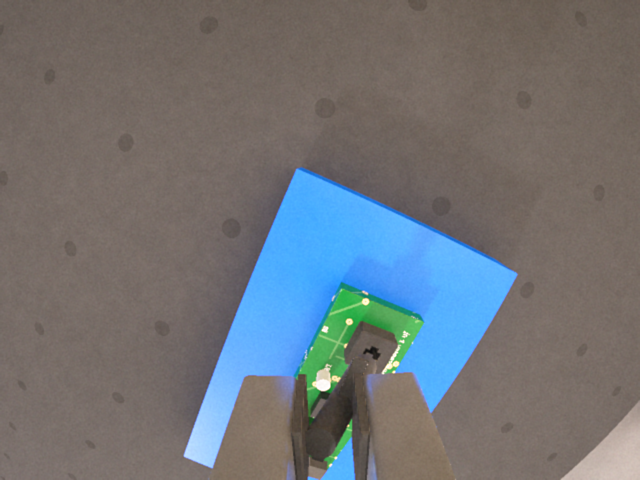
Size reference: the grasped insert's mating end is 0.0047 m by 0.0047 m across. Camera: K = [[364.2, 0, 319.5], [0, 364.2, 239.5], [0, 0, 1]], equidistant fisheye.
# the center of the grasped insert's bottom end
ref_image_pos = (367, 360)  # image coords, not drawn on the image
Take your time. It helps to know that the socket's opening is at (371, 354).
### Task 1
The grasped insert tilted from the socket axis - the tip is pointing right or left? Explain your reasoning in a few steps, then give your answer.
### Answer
Tip at (367, 360)
30 mm back along its center line: (339, 408)
If it were straight, that would be at (380, 427)
The difference has a component of 35.3 px left
At about 4.5 px/mm, that's 35.3 / 4.5 = 7.8 mm
Its rear end leans asin(7.8 / 30) = 15° that way, so its tip points right
So: Right
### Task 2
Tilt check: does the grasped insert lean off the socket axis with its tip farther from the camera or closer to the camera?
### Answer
Farther
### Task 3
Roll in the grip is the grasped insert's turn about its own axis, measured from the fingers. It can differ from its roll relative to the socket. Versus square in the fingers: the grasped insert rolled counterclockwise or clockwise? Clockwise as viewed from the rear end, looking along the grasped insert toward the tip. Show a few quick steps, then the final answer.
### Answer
Across its tip, its midline runs from (360, 356) to (374, 363)
Square in the fingers, that would run from (359, 359) to (375, 360)
So it's rolled about 21° clockwise
So: Clockwise
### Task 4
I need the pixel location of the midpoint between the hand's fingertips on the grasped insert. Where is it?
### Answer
(330, 409)
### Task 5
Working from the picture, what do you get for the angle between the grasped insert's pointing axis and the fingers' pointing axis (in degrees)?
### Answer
20
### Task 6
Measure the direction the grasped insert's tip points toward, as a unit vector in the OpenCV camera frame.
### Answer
[0.32, -0.06, 0.95]
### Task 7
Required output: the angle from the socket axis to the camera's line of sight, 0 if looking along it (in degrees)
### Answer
32
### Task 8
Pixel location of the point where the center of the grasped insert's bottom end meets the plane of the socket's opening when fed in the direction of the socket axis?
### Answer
(366, 354)
